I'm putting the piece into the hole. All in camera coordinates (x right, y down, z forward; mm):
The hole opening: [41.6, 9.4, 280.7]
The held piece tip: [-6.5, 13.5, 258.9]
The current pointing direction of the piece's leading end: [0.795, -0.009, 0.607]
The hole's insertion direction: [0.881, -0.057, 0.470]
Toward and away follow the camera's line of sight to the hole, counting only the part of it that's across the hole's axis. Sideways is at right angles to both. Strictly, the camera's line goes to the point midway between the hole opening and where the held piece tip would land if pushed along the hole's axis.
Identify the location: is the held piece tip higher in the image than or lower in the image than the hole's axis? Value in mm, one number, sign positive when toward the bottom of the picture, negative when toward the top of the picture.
1
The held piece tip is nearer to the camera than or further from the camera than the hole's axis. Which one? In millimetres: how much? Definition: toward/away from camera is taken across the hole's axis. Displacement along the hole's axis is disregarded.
Further, 3 mm
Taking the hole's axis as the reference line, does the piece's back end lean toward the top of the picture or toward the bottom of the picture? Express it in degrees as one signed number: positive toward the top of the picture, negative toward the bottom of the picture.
2
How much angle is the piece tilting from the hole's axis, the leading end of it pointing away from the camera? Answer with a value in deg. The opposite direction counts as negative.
10
